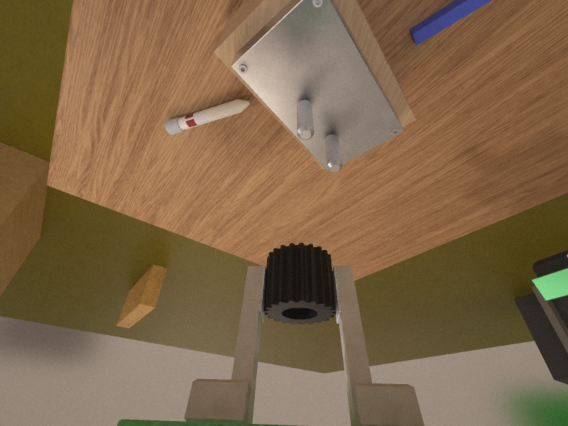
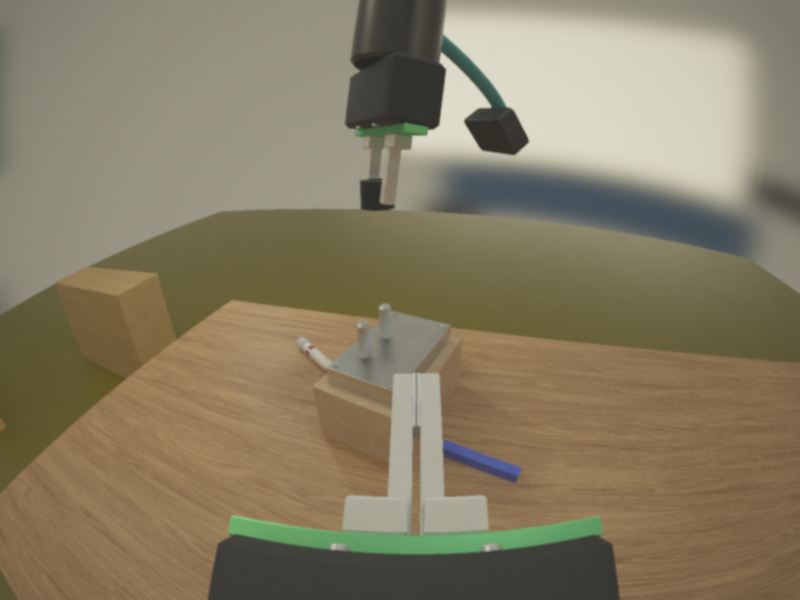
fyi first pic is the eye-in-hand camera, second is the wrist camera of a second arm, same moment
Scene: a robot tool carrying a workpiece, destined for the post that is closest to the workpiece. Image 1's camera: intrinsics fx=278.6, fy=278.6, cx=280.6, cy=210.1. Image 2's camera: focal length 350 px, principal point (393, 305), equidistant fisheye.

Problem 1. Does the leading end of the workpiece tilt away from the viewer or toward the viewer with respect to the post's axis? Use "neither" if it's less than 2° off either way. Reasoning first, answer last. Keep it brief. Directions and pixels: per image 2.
If it were straight, the workpiece would be seen about 80° from end-on
It's seen about 80° from end-on
Its back end leans 80 - 80 = 0°
Final answer: neither

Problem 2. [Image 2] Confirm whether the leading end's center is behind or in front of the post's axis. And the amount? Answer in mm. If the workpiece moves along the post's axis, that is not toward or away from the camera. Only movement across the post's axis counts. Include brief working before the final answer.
Image 2: leading end at (377, 208), post at (384, 305)
Image 1: leading end at (299, 259), post at (305, 134)
Let g be the gap along the axis, d the offset away from image 2's camera, and s the offset to the right in image 2
s ≈ -3.6 mm
In image 2 it looks 78.8 mm out along the axis: 0.9 g + 0.44 d = 78.8
In image 1 it looks -4.9 mm across the axis (right is positive): -0.9 d + 0.43 s = -4.9
Solving: g = 85.7 mm, d = 3.7 mm
Final answer: Behind, 3.7 mm

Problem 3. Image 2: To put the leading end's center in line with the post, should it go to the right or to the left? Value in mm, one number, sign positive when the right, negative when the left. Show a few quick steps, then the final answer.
Leading end at (377, 208), post at (384, 305)
Gap along the axis ≈ 86.0 mm
Pushed straight on, it lands at (380, 303)
Its miss has a component of 4.0 px to the left
Scale that way ≈ 1.12 px/mm
Offset = 4.0 / 1.12 = 3.6 mm
Final answer: 3.6

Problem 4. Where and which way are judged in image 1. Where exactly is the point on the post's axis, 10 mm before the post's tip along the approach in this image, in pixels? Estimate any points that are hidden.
(305, 145)

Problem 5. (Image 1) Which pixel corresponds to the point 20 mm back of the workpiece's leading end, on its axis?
(299, 304)

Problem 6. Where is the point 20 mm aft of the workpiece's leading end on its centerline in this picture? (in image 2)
(377, 183)

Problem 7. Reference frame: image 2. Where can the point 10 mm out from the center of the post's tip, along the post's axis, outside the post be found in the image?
(384, 295)

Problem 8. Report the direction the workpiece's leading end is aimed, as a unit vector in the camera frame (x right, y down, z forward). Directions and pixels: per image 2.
[0.01, 0.90, 0.44]

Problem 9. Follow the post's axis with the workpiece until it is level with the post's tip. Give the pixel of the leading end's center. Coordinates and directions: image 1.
(297, 137)
